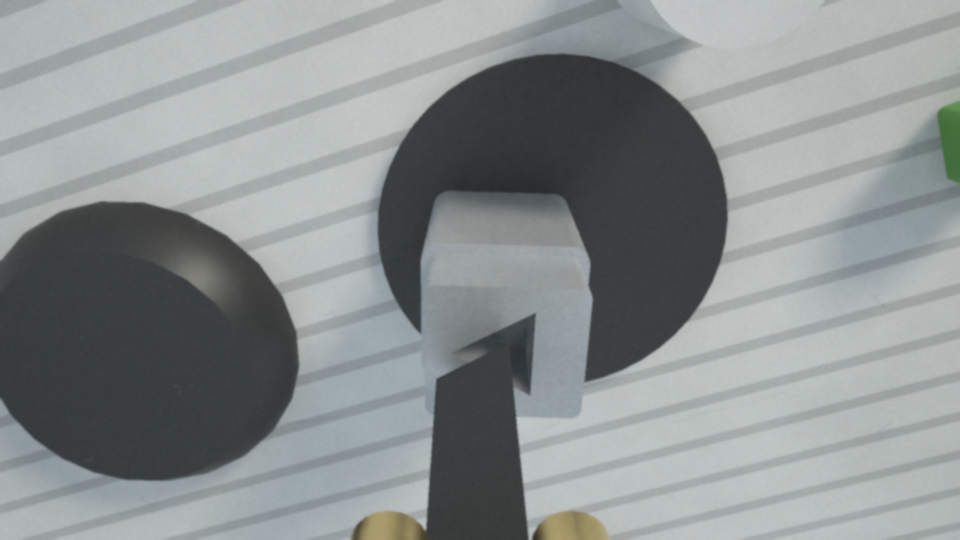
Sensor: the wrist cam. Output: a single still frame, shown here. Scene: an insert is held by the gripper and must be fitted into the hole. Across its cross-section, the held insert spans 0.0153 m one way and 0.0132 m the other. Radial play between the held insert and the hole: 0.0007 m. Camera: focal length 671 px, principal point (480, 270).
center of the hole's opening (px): (505, 354)

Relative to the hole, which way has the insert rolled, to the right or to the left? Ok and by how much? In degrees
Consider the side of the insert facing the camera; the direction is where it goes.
left, 2°

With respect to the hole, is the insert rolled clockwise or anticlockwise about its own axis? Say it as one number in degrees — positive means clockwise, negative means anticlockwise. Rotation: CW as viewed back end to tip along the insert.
-2

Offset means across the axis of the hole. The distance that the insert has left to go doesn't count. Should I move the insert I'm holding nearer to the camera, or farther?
I should move it nearer.

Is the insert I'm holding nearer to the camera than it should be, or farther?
It's farther than it should be.
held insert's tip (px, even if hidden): (484, 376)
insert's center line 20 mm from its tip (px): (486, 450)

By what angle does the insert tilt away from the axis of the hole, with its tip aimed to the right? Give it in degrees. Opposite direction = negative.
-1

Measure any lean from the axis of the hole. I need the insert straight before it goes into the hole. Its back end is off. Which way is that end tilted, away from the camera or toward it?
Away from the camera.

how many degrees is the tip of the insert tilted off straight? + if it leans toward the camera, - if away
+4°
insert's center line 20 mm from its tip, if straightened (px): (484, 443)
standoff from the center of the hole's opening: 2.6 mm
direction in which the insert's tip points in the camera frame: [-0.02, -0.45, 0.89]
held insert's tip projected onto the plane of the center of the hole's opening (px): (484, 369)
